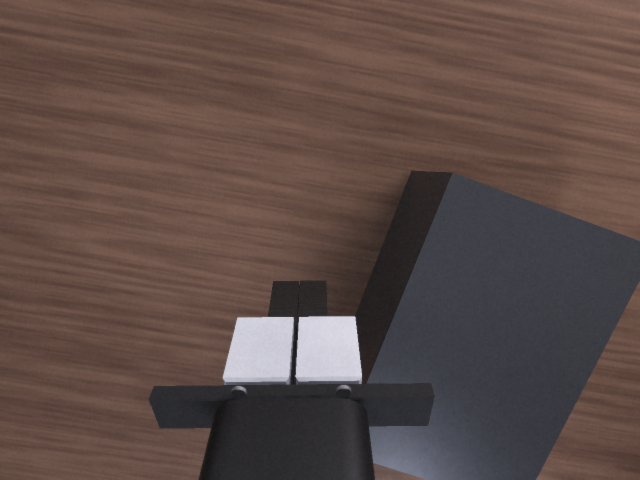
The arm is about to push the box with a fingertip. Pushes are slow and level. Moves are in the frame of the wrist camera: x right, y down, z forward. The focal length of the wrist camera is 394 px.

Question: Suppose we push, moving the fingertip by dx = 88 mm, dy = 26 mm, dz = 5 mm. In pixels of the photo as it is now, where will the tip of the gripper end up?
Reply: [477, 339]

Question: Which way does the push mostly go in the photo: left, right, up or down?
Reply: right

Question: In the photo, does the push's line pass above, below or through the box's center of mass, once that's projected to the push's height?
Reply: Through it

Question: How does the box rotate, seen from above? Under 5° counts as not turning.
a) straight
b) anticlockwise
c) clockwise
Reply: a

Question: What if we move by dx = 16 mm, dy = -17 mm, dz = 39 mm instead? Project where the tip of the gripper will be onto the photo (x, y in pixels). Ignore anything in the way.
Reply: [330, 250]

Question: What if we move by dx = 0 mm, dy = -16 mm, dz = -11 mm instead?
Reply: [298, 254]
